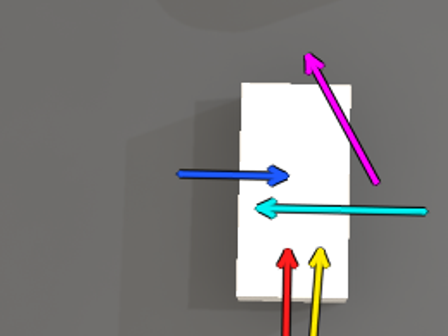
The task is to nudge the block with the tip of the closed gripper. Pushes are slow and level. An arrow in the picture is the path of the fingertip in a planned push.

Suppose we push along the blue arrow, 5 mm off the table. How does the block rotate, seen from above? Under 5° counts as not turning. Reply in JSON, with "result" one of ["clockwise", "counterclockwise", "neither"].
{"result": "clockwise"}
